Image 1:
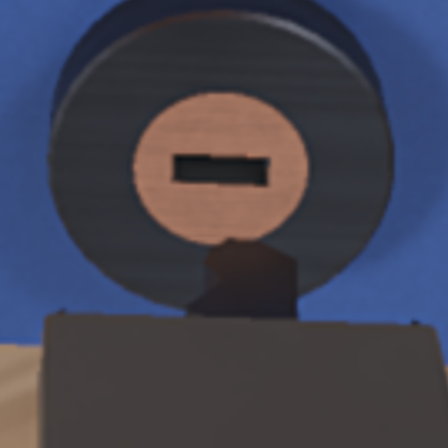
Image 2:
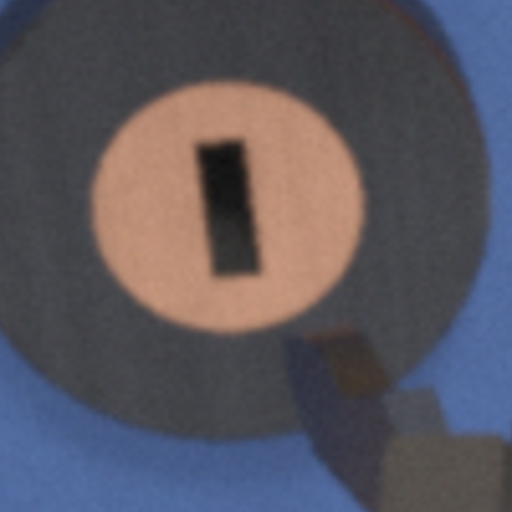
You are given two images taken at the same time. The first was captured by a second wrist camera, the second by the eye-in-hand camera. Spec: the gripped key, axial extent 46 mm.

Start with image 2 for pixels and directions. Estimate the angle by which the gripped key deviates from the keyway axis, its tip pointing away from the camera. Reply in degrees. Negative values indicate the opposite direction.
4

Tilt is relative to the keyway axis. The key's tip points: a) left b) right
a

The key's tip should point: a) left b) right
b

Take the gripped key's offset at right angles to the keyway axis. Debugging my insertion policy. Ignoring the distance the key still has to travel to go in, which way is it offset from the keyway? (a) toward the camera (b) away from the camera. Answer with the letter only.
b

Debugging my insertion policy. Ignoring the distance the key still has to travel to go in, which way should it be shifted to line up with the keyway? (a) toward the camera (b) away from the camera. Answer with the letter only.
a

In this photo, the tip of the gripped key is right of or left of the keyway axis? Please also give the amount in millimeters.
right, 3 mm

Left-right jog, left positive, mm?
3 mm
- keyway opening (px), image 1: [220, 169]
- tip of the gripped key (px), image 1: [242, 255]
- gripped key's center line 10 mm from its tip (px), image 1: [239, 307]
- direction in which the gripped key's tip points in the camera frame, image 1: [0.12, -0.07, 0.99]
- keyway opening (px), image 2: [228, 209]
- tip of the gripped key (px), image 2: [308, 355]
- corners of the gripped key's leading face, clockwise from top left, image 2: [282, 337], [330, 328], [334, 372], [287, 381]
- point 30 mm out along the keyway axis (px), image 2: [267, 503]
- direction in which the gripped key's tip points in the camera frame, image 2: [-0.42, -0.41, 0.81]
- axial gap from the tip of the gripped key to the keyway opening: 15 mm
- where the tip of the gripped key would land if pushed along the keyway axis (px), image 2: [285, 217]
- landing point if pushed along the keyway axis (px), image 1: [232, 138]

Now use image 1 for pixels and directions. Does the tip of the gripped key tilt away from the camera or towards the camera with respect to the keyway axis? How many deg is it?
away, 15 degrees

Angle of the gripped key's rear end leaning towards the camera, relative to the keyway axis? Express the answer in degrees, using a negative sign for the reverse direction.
15
